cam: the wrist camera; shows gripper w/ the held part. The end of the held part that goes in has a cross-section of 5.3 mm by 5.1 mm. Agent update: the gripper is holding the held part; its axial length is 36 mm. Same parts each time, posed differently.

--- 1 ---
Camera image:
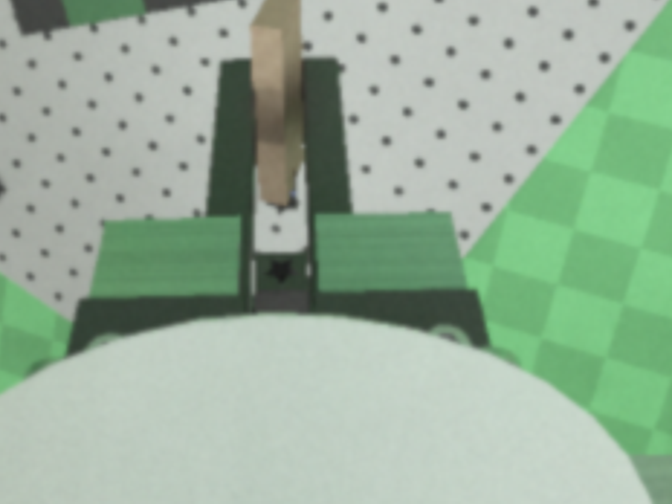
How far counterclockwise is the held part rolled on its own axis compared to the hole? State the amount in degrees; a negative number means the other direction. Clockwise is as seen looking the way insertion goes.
-16
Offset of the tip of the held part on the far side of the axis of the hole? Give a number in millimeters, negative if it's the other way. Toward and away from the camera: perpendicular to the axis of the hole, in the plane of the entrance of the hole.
+3.1
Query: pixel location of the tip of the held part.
(282, 203)

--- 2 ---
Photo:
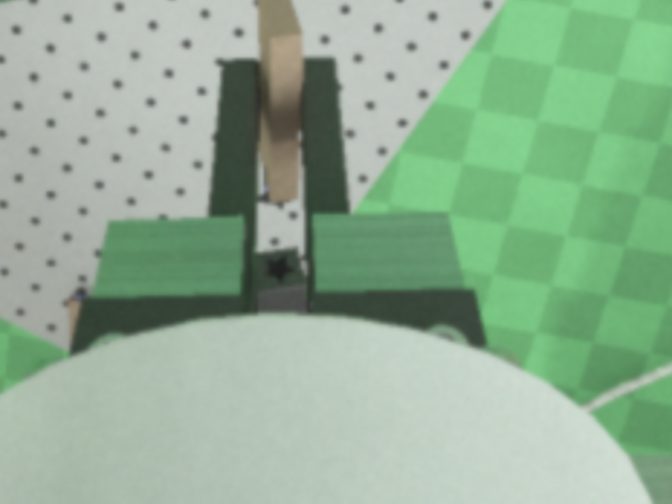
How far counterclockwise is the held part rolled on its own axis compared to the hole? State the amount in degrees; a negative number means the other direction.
0
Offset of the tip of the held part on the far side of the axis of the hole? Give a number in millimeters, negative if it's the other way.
-0.1
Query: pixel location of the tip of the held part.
(278, 198)
